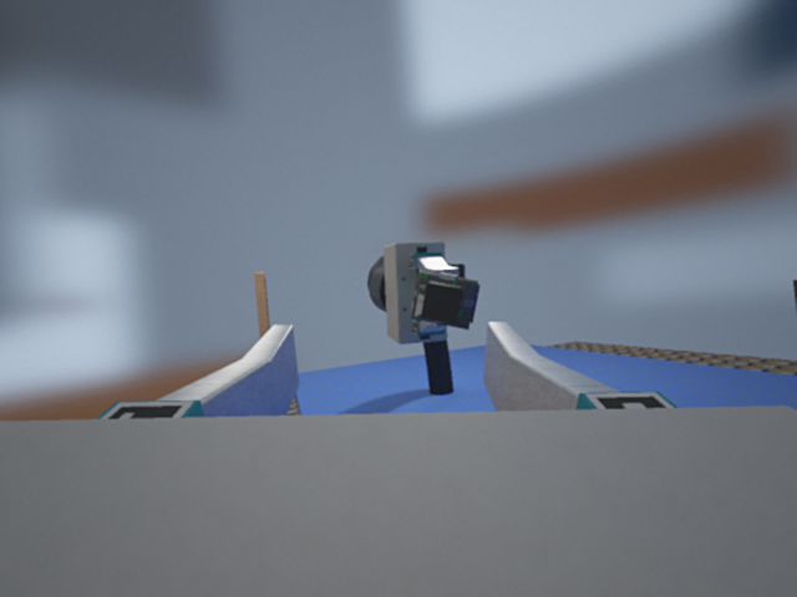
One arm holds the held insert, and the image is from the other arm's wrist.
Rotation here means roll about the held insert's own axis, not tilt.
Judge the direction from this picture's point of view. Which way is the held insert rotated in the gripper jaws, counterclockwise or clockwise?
Clockwise
